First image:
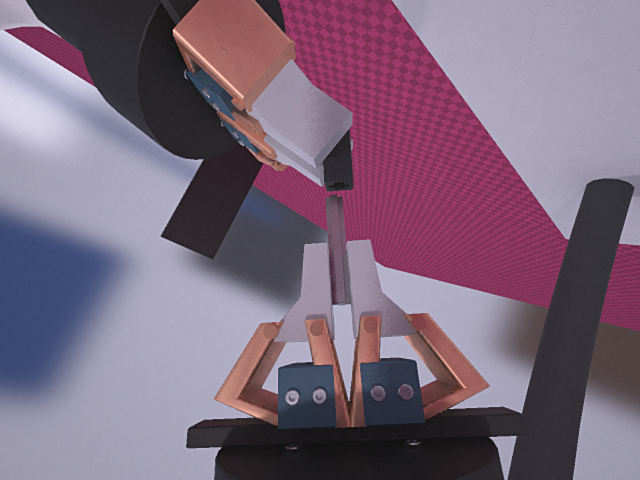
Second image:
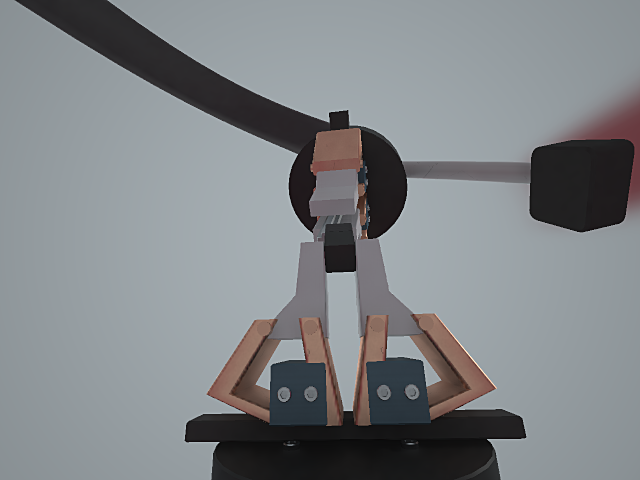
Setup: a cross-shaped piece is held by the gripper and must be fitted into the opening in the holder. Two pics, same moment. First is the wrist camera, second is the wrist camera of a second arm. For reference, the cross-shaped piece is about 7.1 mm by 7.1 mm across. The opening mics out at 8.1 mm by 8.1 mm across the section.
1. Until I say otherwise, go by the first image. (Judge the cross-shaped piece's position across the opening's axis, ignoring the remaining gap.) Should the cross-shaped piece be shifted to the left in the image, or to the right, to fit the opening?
It should be shifted to the right.
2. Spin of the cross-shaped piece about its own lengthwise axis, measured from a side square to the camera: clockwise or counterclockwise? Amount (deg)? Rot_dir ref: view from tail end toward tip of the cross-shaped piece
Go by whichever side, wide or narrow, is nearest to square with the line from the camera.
Can't tell exactly from this view: somewhere between 16° clockwise and 12° counterclockwise. A closer look or another angle would help.
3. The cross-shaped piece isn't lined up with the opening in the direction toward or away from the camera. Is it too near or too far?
Too far
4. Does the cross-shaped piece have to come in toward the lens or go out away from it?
in
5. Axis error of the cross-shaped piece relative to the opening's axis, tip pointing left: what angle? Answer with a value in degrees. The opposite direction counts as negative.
1
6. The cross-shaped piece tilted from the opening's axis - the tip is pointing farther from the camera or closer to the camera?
farther
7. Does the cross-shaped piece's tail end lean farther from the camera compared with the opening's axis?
no
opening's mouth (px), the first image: (339, 186)
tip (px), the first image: (333, 198)
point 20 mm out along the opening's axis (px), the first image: (342, 234)
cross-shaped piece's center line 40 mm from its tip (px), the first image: (340, 292)
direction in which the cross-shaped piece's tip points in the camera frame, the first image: [-0.05, -0.94, 0.34]
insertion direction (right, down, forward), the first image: [-0.05, -0.98, 0.20]
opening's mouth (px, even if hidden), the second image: (339, 235)
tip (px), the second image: (324, 239)
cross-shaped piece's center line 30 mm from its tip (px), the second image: (333, 218)
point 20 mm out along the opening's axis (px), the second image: (338, 221)
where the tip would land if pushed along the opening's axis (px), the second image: (324, 242)
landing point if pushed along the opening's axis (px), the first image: (333, 192)
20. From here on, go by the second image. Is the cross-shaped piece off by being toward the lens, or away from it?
Away from the lens, 3 mm.
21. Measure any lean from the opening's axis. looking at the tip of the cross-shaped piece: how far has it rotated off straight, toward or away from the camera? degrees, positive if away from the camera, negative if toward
+2°
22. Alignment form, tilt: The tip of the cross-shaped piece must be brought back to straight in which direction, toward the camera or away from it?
The tip must be brought back 2° toward the camera.
